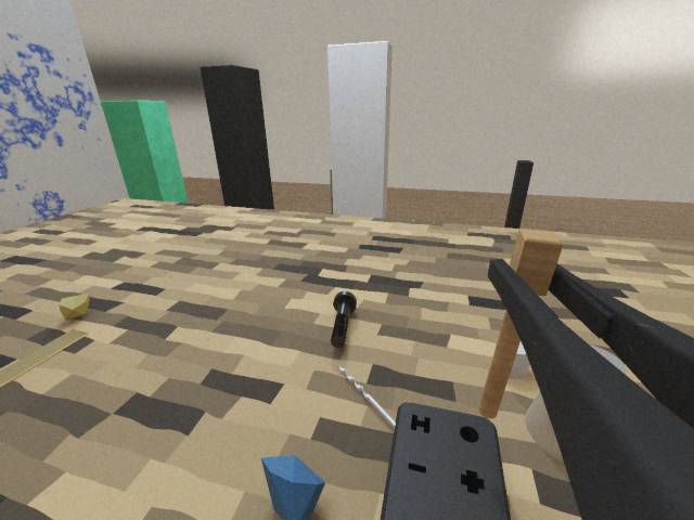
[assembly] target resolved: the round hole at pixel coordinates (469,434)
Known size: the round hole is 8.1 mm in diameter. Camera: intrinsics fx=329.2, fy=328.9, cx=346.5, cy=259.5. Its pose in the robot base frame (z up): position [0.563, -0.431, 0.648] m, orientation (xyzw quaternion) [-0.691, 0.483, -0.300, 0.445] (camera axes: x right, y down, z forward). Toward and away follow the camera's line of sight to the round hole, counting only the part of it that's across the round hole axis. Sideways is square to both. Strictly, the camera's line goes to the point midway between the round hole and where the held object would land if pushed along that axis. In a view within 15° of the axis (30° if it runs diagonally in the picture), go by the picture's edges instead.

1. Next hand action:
Swing the held dowel's rear end 2 degrees left, pivoting on its tip. Move the held dowel 4.8 mm left and 8.6 mm farther from the camera. Then push it straight in.
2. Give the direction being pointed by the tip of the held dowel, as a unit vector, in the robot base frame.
[0.02, 0.04, -1.00]
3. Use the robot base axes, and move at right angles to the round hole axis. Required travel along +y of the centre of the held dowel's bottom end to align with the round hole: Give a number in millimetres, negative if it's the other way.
3.5
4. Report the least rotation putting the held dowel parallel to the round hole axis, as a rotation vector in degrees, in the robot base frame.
[-2, 1, 0]
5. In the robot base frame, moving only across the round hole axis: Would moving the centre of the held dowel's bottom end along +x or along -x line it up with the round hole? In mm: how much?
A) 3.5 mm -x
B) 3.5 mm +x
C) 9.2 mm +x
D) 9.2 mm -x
C
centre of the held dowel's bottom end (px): (487, 411)
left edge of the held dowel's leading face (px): (478, 407)
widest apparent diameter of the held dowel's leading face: 20 px
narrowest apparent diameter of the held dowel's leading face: 13 px
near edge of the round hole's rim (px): (467, 441)
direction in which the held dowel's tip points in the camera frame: [-0.01, 0.89, 0.45]
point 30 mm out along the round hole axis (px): (479, 383)
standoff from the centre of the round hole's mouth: 25.8 mm
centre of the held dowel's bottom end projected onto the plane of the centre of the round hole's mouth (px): (477, 455)
